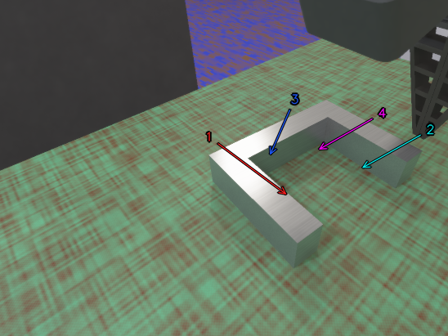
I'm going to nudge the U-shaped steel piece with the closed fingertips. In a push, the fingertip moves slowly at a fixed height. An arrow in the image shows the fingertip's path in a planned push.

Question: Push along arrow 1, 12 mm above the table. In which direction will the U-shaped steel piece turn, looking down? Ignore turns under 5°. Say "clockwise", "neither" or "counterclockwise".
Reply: counterclockwise
